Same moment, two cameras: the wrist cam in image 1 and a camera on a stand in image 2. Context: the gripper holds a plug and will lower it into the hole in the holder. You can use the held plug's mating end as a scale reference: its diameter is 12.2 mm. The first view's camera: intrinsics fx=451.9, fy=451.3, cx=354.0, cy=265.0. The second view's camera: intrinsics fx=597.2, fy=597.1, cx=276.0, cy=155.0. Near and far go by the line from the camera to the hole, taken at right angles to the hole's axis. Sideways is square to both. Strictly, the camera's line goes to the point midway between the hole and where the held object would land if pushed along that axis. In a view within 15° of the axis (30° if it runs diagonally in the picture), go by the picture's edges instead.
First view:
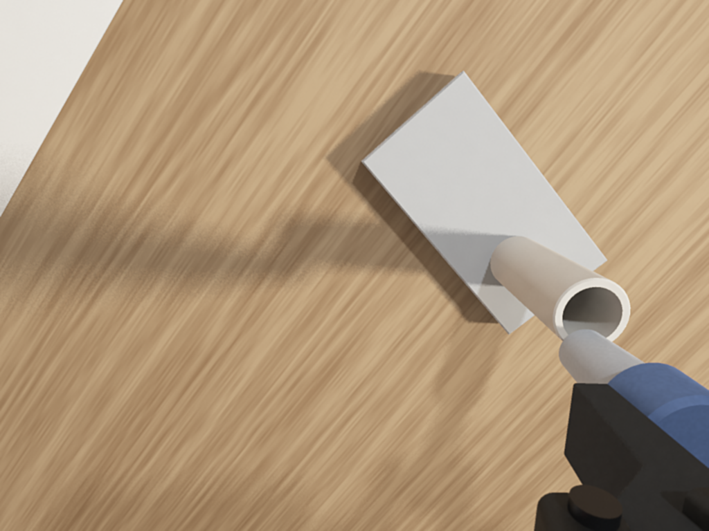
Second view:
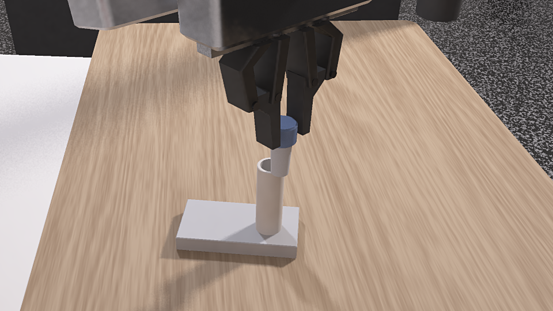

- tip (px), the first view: (582, 351)
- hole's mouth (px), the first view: (592, 315)
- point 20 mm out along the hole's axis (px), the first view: (649, 356)
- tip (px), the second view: (279, 171)
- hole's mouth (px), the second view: (271, 165)
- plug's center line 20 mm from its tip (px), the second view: (281, 143)
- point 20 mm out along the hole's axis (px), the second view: (272, 136)
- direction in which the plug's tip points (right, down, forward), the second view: [-0.04, 0.83, 0.56]
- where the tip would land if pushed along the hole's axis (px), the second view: (279, 172)
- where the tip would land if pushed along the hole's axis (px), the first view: (582, 350)

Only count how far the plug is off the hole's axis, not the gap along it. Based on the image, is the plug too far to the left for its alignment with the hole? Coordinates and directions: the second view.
No

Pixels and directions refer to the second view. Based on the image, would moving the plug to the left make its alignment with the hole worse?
No

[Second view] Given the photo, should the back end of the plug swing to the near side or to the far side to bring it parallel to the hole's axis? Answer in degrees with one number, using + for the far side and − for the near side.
0

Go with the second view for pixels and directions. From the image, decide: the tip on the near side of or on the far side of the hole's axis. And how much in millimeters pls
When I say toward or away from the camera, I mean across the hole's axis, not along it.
6.7 mm to the near side

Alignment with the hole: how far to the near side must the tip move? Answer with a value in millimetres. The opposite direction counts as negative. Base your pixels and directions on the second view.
-6.7
